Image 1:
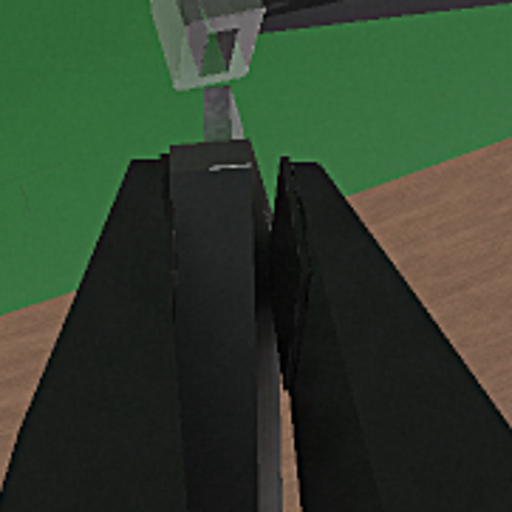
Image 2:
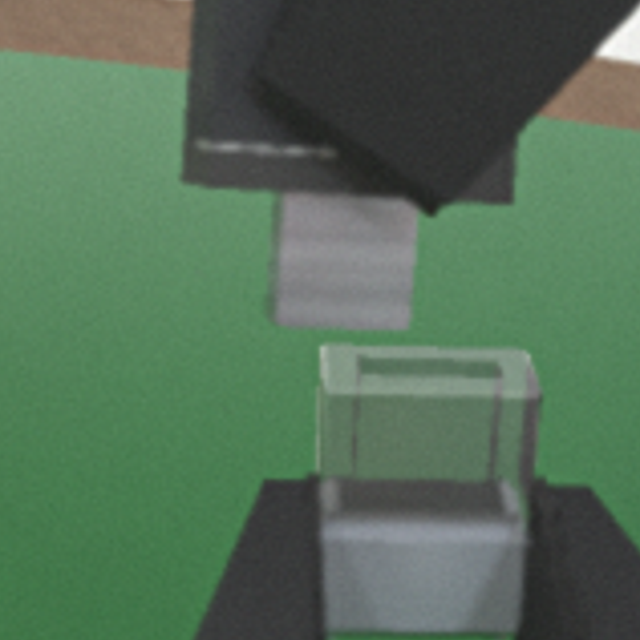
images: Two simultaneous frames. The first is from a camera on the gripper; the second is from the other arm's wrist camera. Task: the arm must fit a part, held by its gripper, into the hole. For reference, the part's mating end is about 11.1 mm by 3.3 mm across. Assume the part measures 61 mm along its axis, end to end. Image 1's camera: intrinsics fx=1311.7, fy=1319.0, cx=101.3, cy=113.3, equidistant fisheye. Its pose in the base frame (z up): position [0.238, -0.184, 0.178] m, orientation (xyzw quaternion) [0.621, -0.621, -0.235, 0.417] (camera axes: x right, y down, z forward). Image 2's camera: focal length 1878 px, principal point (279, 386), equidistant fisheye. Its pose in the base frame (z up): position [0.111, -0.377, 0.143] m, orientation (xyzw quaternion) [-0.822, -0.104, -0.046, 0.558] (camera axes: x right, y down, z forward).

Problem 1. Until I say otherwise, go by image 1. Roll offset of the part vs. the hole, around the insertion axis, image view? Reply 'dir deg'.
ccw 14
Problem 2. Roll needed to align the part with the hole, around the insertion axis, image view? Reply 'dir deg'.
cw 14
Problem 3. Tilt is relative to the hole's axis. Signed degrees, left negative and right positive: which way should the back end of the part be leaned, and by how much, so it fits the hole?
+14°
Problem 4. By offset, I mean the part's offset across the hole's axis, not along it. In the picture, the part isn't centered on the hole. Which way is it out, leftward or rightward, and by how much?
Leftward, 1 mm
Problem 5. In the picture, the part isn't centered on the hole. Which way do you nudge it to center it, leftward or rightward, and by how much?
Rightward, 1 mm
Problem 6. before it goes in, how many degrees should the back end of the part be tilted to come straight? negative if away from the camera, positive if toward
-6°
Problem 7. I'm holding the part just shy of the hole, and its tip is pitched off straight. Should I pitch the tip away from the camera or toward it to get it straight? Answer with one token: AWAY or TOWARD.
TOWARD
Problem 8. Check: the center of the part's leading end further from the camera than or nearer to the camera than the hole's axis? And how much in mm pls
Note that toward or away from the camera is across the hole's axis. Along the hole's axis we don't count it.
further, 8 mm
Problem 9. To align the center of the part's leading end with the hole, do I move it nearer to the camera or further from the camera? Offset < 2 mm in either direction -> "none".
nearer
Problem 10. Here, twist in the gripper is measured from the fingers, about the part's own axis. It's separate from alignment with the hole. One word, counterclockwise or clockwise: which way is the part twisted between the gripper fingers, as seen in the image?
counterclockwise
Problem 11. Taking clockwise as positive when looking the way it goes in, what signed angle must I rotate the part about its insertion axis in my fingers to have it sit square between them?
14°
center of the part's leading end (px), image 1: (223, 106)
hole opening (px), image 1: (218, 53)
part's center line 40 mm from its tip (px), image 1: (229, 424)
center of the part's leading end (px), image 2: (336, 326)
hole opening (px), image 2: (429, 367)
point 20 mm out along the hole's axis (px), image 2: (444, 131)
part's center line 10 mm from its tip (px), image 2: (345, 202)
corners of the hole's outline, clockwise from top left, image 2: (357, 356), (497, 360), (503, 378), (359, 374)
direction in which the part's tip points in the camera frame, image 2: [-0.07, 0.99, 0.14]
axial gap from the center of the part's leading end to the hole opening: 4 mm
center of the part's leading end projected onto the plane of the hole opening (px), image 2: (335, 367)
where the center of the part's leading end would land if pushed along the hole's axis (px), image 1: (215, 80)
